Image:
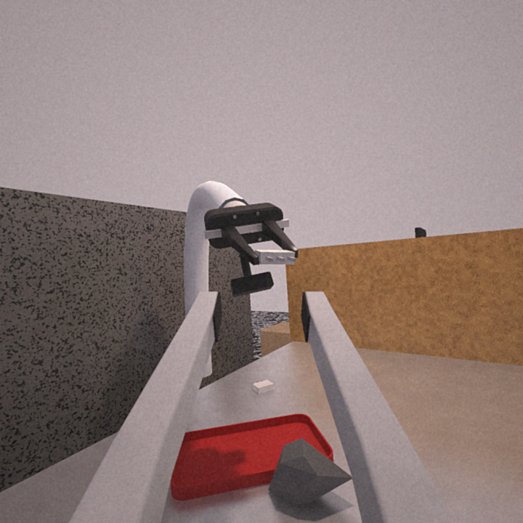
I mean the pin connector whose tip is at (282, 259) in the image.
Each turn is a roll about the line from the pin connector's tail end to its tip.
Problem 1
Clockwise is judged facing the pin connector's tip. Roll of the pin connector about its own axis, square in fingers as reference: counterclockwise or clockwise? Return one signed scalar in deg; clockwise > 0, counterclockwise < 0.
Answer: +9.8
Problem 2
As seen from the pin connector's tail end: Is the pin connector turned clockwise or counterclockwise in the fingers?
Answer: Counterclockwise
